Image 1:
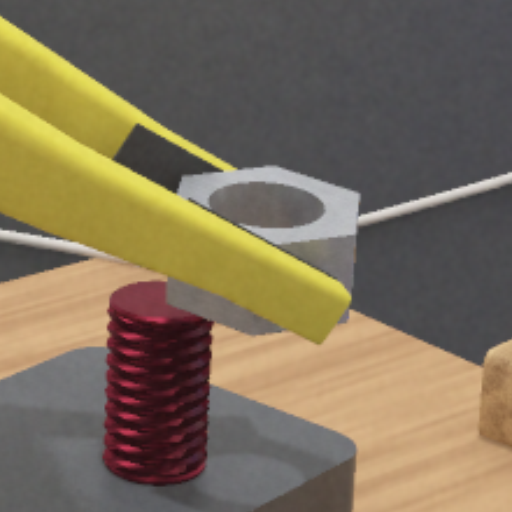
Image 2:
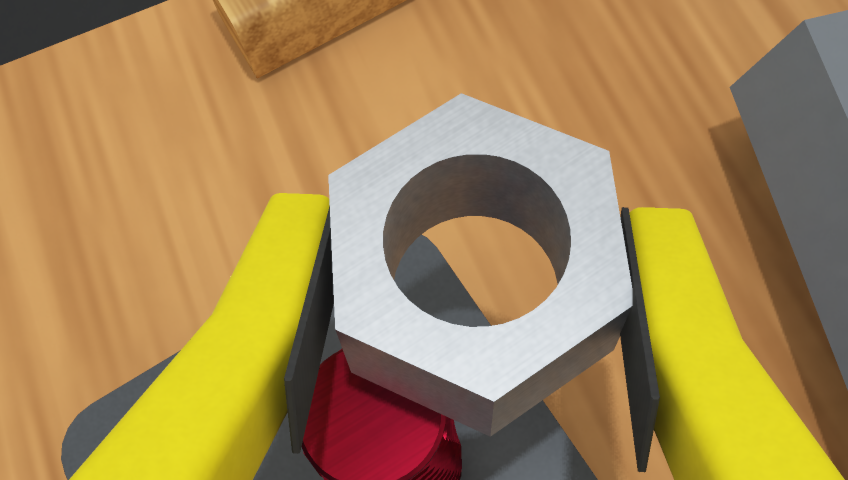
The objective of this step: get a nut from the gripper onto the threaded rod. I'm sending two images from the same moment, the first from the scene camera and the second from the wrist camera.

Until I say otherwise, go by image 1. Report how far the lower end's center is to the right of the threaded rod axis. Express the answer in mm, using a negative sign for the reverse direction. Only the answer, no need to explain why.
18
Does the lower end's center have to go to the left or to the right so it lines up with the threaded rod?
left
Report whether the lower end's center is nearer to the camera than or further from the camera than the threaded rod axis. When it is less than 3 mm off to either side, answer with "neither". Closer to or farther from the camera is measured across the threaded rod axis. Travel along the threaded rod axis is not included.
nearer
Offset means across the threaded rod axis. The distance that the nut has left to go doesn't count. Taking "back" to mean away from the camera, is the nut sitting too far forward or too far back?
too far forward
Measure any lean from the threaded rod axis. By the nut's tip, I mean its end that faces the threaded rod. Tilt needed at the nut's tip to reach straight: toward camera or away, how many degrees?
Toward, 3°
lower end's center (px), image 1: (260, 292)
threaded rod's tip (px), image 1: (161, 299)
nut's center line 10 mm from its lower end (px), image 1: (264, 240)
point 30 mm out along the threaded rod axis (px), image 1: (167, 144)
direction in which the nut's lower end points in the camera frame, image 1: [-0.03, 0.95, 0.31]
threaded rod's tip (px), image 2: (369, 413)
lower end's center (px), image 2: (475, 291)
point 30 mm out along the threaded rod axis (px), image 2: (326, 339)
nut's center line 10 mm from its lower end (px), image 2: (475, 261)
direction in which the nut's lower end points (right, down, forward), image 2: [0.04, 0.39, 0.92]
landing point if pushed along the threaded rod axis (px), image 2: (477, 306)
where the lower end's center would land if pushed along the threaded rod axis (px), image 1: (259, 321)
